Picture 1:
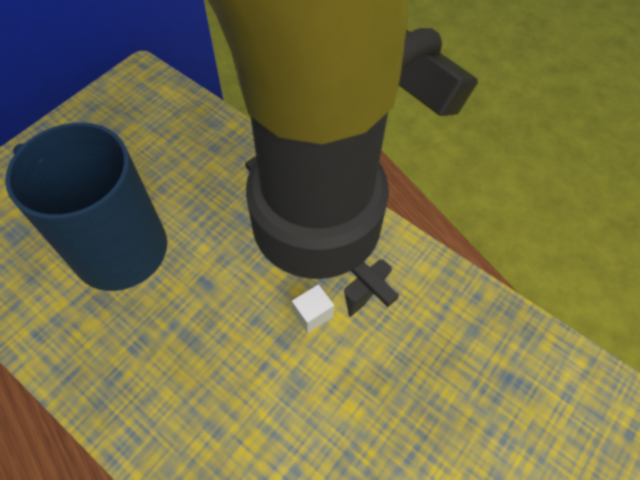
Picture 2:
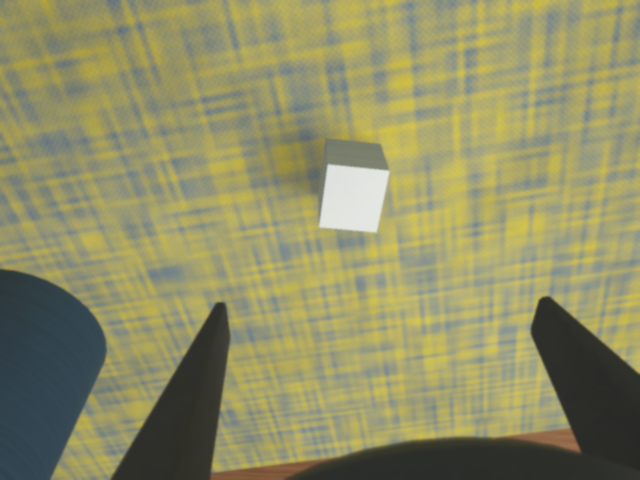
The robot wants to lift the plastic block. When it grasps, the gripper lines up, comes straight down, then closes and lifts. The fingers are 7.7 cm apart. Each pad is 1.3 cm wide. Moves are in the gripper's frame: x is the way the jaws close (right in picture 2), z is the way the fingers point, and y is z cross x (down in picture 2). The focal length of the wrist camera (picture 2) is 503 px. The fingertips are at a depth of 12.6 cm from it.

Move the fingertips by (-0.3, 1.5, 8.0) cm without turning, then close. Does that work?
Yes

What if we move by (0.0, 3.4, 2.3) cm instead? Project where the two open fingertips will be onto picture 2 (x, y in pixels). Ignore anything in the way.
(248, 351) and (484, 346)

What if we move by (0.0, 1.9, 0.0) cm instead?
(235, 372) and (519, 366)

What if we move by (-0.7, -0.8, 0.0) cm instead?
(195, 295) and (512, 290)
